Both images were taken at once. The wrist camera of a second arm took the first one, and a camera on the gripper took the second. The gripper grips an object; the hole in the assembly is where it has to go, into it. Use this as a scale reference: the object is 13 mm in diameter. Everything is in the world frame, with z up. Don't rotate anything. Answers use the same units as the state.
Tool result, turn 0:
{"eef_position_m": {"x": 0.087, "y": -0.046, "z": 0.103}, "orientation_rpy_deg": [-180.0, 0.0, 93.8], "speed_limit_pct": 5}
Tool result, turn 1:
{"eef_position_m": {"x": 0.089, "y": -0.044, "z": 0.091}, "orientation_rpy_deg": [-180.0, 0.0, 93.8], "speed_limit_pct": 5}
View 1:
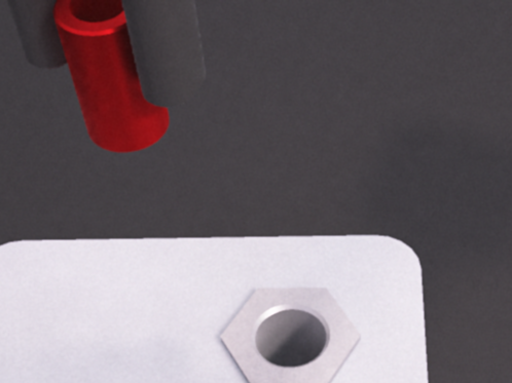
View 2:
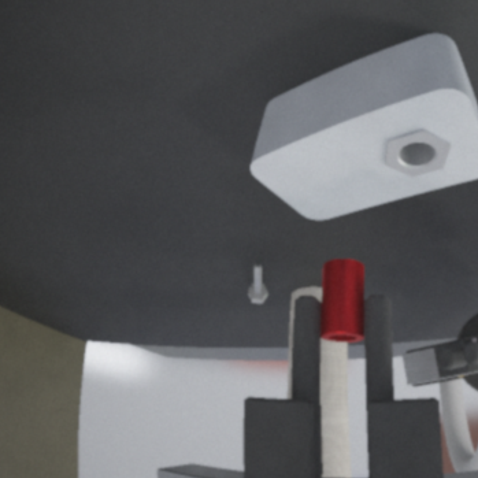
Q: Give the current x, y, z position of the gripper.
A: {"x": 0.089, "y": -0.044, "z": 0.091}

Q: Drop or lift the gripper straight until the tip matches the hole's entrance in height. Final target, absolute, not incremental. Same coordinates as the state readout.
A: {"x": 0.089, "y": -0.044, "z": 0.047}
